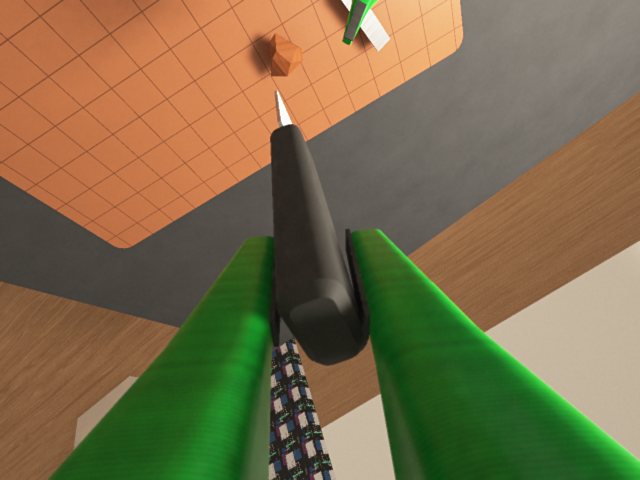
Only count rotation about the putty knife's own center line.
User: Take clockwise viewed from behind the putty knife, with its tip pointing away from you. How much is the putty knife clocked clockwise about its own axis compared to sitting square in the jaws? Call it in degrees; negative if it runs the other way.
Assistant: -19

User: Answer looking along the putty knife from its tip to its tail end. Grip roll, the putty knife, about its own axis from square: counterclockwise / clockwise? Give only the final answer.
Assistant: clockwise

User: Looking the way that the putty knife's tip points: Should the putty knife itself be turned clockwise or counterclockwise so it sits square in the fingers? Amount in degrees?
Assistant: 19 deg clockwise

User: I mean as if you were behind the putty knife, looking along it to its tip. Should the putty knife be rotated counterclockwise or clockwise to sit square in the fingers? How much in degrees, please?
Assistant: 19 deg clockwise

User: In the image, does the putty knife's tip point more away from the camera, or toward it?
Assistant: away
